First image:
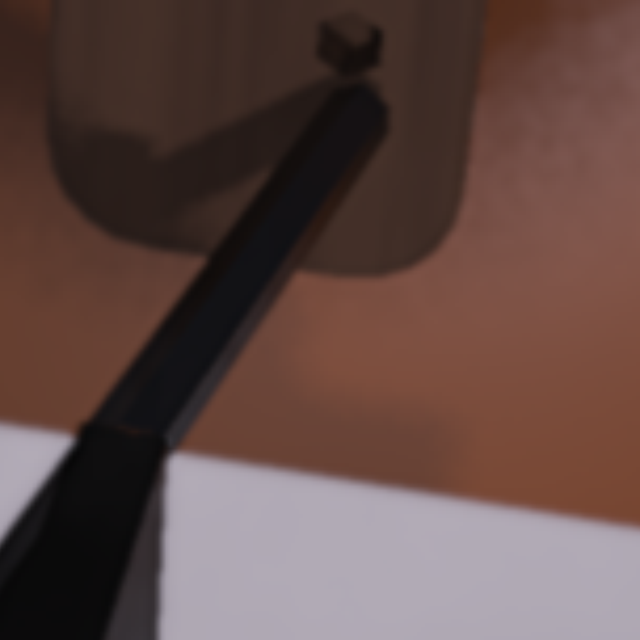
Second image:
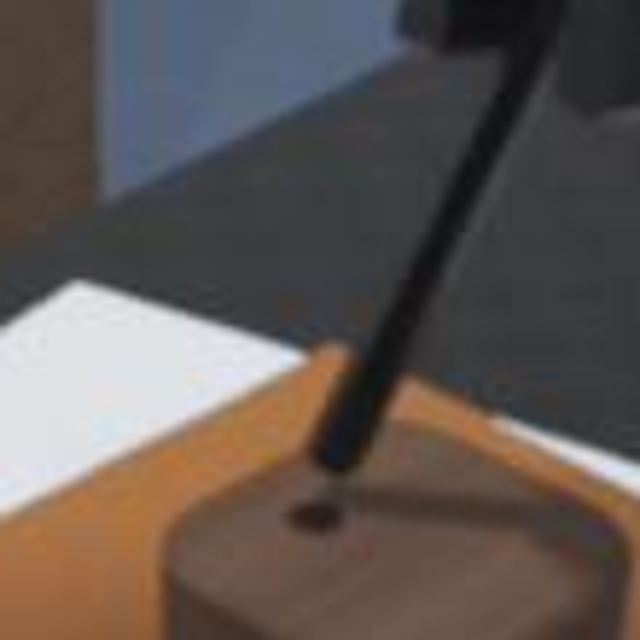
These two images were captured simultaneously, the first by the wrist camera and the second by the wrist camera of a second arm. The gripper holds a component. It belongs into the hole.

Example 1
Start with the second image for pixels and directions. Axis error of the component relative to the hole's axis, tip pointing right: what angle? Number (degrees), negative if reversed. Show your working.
Tip at (328, 462)
30 mm back along its center line: (500, 118)
If it were straight, that would be at (346, 81)
The difference has a component of 155.2 px right
At about 15.01 px/mm, that's 155.2 / 15.01 = 10.3 mm
Its back end leans asin(10.3 / 30) = 20° that way, so its tip points left
Answer: -20
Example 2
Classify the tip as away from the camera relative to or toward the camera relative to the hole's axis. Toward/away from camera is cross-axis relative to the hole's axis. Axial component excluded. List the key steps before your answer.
The second image: tip at (328, 462), hole at (314, 517)
The first image: tip at (362, 108), hole at (349, 44)
Let g be the gap along the axis, d the offset away from the second image's camera, and s the offset to the right in the second image
s ≈ 0.8 mm
In the second image it looks 4.1 mm out along the axis: 0.84 g + 0.55 d = 4.1
In the first image it looks 2.0 mm across the axis (right is positive): 0.78 d - 0.62 s = 2.0
Solving: g = 2.8 mm, d = 3.2 mm
Answer: away
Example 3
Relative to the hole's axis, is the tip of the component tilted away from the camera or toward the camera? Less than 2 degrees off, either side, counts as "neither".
neither
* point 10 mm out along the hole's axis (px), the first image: (327, 114)
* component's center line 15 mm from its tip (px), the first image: (255, 261)
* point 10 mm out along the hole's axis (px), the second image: (321, 398)
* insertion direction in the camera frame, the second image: [0.04, 0.79, 0.62]
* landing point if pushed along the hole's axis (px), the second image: (326, 494)
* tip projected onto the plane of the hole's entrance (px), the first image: (368, 89)
